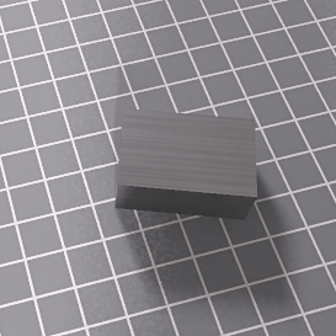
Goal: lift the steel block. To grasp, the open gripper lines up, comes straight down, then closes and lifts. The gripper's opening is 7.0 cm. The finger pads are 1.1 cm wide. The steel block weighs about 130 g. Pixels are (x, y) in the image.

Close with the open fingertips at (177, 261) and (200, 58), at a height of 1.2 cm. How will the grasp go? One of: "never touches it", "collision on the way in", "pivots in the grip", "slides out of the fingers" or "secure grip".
secure grip
